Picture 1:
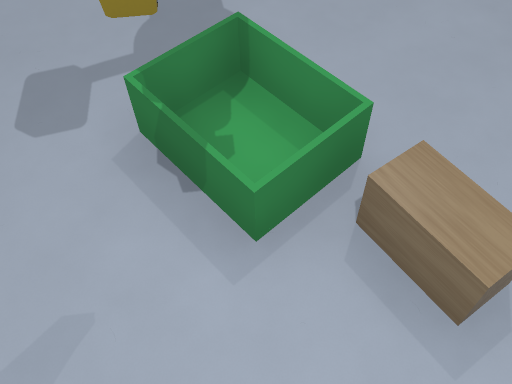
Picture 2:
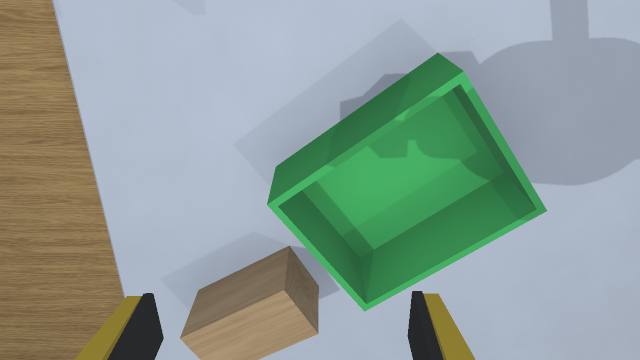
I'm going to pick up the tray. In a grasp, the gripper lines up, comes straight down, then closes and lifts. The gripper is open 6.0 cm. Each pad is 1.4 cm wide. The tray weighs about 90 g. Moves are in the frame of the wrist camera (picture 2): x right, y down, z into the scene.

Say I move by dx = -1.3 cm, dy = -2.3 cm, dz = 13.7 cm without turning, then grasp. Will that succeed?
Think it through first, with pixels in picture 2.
Open fingertips: (226, 197) and (334, 196)
Their height above the table: 2.9 cm
Way in: clear.
The fingers overlap it by 1.9 cm from their tips.
Width at the pads: 1.3 cm
Once gripped, the pads press on it about 15° from head-on.
Weight: about 90 g
Center of mass: (398, 182), 6.6 cm horizontally from the middle of where it's gripped
The pads can hold that.
Answer: Yes.

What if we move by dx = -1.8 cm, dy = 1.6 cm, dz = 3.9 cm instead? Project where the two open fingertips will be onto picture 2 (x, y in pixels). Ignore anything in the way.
(149, 326) and (331, 325)

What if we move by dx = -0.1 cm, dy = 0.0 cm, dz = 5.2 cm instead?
(208, 269) and (375, 268)
